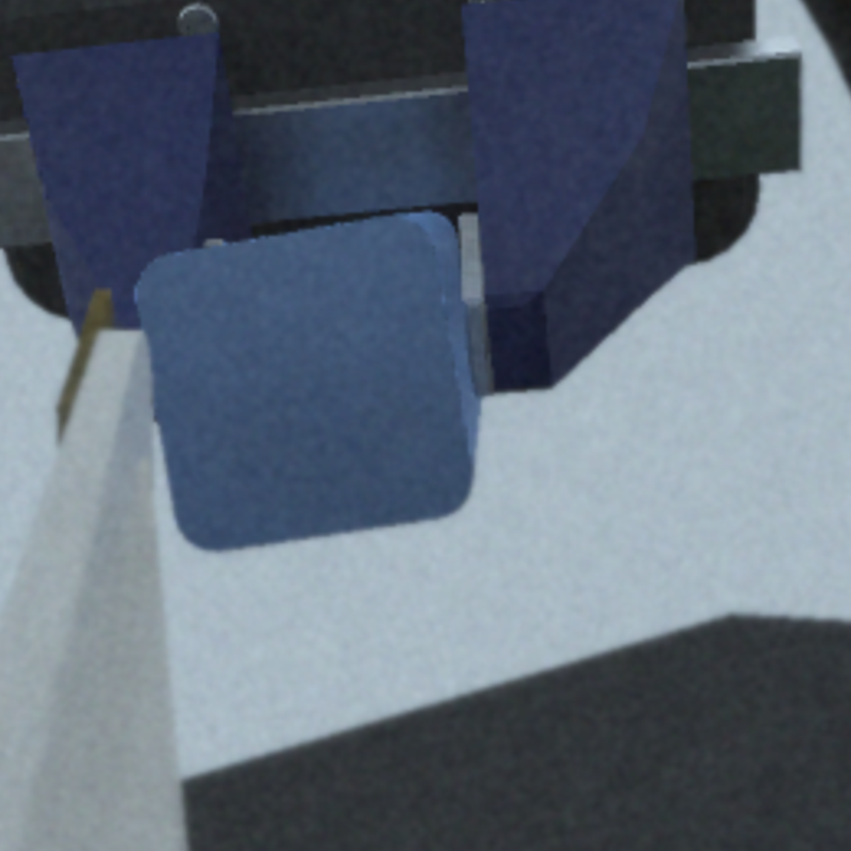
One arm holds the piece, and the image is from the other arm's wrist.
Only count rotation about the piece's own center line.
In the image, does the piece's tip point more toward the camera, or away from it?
toward
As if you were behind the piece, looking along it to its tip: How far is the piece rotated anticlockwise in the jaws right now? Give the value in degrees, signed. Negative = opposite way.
-4
